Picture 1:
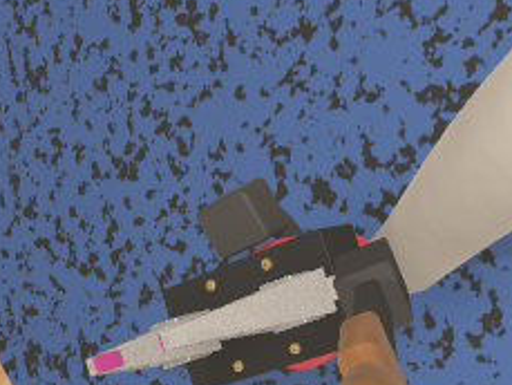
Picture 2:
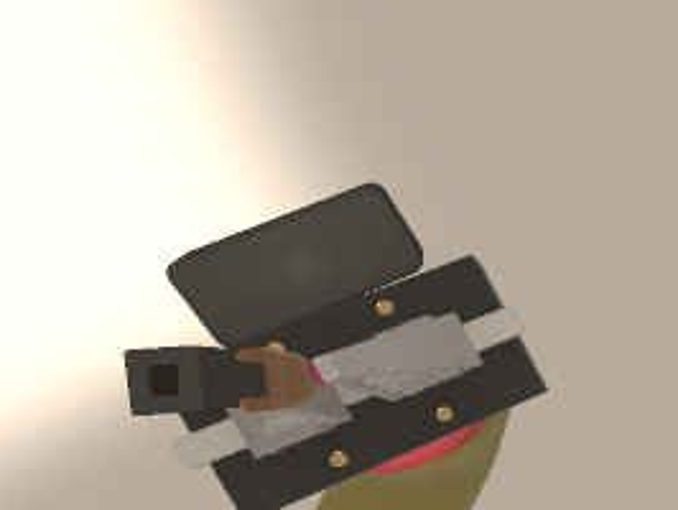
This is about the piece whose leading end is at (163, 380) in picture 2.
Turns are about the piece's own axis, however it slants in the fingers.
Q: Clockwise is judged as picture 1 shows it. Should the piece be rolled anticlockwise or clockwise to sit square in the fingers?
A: clockwise

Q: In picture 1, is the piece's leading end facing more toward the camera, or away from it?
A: away

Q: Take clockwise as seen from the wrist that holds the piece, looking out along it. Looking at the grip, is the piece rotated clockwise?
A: no
